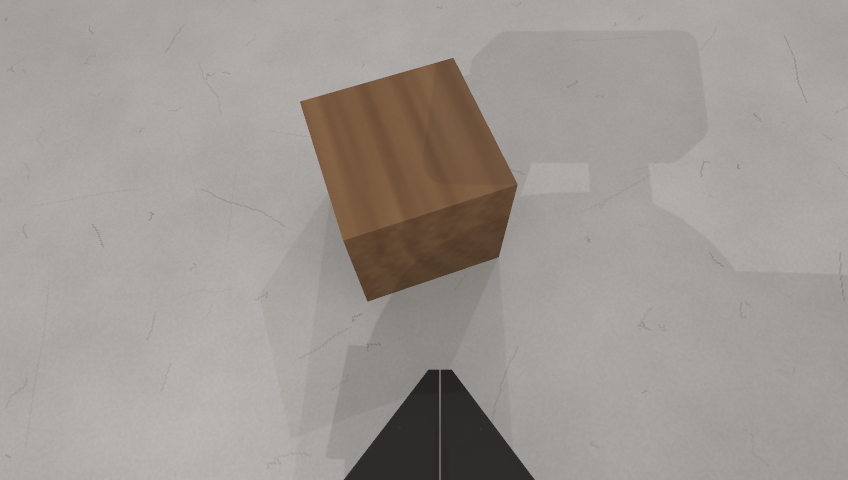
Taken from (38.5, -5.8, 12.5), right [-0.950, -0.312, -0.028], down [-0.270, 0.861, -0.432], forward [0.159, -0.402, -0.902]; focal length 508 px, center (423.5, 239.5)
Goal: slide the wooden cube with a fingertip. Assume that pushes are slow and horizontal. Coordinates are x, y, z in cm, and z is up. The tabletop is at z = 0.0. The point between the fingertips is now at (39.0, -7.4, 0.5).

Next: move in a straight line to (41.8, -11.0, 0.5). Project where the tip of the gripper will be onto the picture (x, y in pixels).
(378, 233)

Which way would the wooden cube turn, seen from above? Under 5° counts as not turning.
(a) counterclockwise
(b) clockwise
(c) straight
b
